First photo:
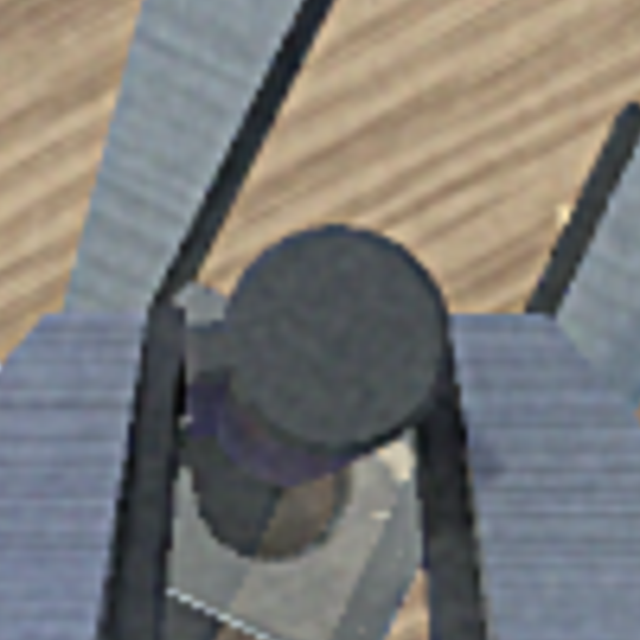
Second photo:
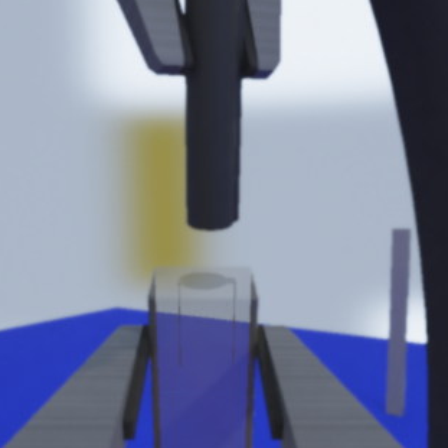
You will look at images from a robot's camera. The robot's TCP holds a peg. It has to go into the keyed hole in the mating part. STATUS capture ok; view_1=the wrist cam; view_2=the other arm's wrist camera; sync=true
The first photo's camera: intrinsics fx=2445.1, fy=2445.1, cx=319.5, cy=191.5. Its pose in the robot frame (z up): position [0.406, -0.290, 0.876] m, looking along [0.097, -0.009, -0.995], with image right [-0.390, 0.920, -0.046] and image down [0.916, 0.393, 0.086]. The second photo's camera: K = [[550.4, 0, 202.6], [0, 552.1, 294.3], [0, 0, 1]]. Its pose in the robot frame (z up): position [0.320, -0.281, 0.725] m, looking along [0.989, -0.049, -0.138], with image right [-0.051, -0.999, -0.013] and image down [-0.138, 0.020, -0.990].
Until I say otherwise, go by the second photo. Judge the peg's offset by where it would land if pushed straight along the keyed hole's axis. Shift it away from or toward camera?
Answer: Away

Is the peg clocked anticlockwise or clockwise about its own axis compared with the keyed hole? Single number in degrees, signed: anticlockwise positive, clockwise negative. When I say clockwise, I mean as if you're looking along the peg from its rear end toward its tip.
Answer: 32

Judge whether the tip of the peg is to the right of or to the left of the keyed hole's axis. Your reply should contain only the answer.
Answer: Right
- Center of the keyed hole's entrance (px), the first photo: x=274, y=480
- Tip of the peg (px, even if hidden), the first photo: x=288, y=408
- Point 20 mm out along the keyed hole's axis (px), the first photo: x=284, y=472
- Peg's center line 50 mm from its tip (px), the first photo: x=333, y=345
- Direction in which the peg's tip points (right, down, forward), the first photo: [-0.05, 0.14, 0.99]
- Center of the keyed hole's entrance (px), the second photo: x=203, y=280
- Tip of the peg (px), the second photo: x=209, y=225
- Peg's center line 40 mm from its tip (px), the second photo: x=211, y=6
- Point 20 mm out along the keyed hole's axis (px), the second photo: x=203, y=190
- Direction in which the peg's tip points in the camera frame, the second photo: [0.00, 0.93, 0.38]
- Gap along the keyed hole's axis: 13.6 mm
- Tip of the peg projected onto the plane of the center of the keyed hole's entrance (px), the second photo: x=209, y=287
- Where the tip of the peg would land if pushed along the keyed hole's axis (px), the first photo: x=281, y=419
